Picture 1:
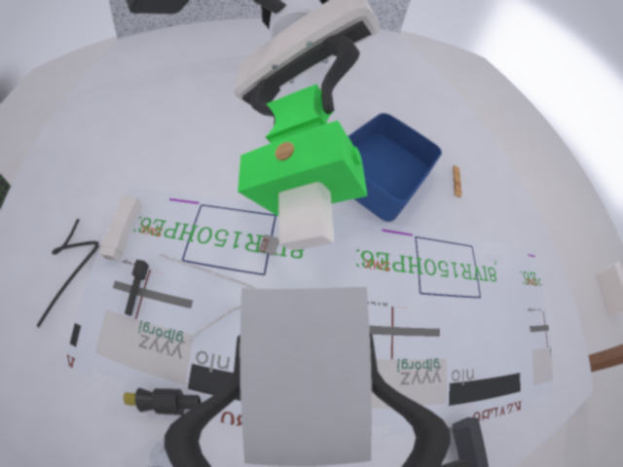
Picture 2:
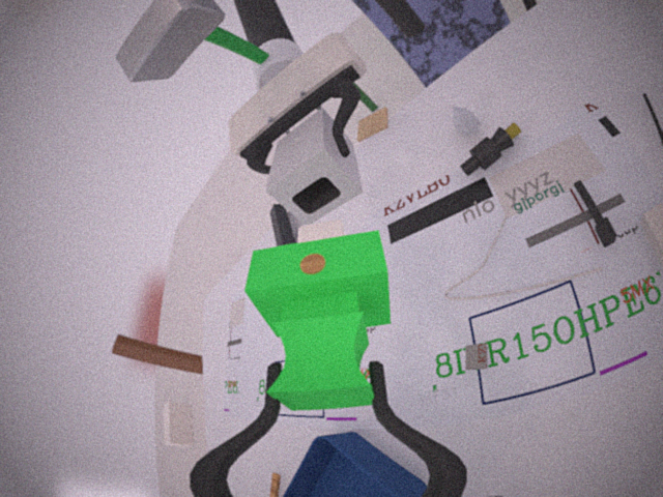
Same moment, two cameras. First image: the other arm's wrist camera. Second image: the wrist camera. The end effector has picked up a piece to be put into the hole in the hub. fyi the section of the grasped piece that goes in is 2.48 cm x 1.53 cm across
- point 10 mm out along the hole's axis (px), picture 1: (307, 274)
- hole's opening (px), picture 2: (316, 196)
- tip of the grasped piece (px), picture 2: (322, 232)
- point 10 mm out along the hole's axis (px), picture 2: (316, 206)
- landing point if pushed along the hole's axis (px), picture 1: (307, 298)
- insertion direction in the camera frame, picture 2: [-0.04, -0.74, 0.67]
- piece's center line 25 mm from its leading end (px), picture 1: (304, 198)
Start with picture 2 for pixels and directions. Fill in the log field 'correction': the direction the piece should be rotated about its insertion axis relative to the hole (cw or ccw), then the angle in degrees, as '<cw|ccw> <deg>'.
ccw 27
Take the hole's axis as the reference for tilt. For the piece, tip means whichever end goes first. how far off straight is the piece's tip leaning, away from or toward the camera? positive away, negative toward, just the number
+3°
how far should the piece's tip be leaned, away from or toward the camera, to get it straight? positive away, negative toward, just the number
-3°
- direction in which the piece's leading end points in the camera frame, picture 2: [-0.03, -0.70, 0.71]
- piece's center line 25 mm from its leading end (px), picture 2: (323, 265)
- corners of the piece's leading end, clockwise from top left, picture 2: (299, 226), (341, 219), (345, 238), (305, 244)
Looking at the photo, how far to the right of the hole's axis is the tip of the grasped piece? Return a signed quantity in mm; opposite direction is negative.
4
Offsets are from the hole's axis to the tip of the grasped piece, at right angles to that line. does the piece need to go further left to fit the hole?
yes
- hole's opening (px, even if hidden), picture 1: (307, 296)
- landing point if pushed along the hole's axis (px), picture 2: (322, 202)
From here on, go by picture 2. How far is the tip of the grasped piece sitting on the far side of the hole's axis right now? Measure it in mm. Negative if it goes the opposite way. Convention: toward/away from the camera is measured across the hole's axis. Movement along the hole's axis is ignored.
5
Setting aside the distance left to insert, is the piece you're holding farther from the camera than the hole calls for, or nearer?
Farther
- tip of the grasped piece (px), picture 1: (306, 243)
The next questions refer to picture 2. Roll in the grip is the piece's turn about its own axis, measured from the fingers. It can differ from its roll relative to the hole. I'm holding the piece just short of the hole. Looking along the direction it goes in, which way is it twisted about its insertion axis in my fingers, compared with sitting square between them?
Counterclockwise
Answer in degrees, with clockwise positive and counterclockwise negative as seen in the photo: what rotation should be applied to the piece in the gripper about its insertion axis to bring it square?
+11°
